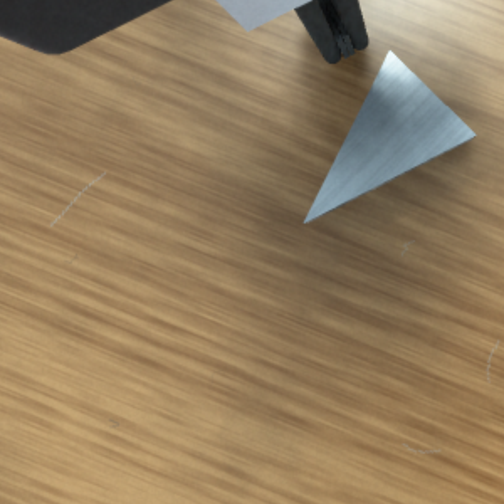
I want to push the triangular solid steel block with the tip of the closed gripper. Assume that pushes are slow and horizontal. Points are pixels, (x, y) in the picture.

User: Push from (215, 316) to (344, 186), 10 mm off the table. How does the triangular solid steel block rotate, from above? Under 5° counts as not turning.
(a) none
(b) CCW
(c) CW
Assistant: a
